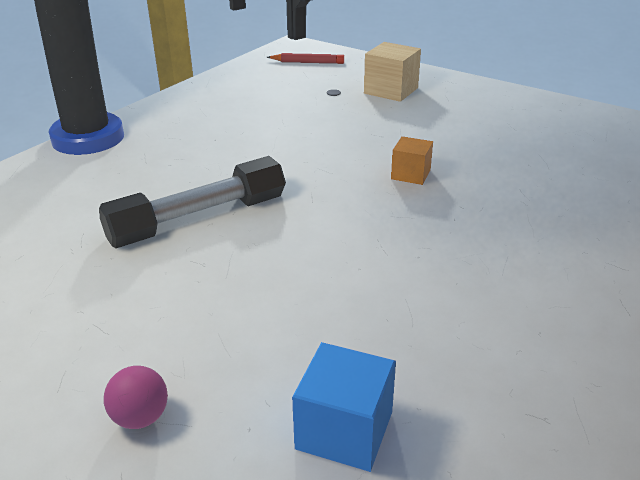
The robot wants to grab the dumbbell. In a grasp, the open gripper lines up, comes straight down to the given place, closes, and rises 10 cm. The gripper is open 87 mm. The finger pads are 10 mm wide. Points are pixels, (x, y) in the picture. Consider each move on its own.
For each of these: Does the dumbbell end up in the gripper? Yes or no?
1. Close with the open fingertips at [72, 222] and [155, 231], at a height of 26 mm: No
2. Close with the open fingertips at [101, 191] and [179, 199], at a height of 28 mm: No
